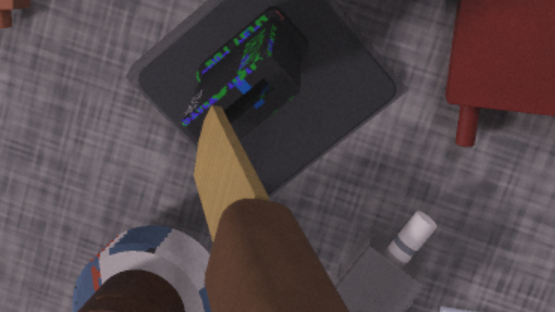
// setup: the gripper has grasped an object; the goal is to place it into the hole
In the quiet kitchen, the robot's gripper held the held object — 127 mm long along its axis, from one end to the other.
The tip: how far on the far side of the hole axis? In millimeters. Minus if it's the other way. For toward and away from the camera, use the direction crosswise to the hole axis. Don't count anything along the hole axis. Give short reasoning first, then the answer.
Tip at (203, 131), hole at (240, 106)
Gap along the axis ≈ 4.4 mm
Pushed straight in, it lands at (206, 125)
Its miss has a component of 28.0 px farther from the camera
Scale that way ≈ 3.71 px/mm
Offset = 28.0 / 3.71 = 7.5 mm
Answer: 7.5
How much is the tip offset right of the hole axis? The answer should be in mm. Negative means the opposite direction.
-6.7
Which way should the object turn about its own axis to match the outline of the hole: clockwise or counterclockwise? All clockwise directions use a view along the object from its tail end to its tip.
clockwise
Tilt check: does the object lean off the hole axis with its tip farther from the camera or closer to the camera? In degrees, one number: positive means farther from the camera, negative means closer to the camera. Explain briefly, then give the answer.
Tip at (203, 131)
50 mm back along its center line: (234, 210)
If it were straight, that would be at (166, 233)
The difference has a component of 36.1 px closer to the camera
At about 4.91 px/mm, that's 36.1 / 4.91 = 7.4 mm
Its tail end leans asin(7.4 / 50) = 9° that way, so its tip points farther from the camera
Answer: 9
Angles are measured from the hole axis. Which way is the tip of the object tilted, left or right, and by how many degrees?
Left, 12 degrees
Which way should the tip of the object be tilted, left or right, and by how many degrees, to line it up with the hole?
Right, 12 degrees
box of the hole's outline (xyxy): [207, 77, 274, 134]
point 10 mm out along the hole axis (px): (236, 120)
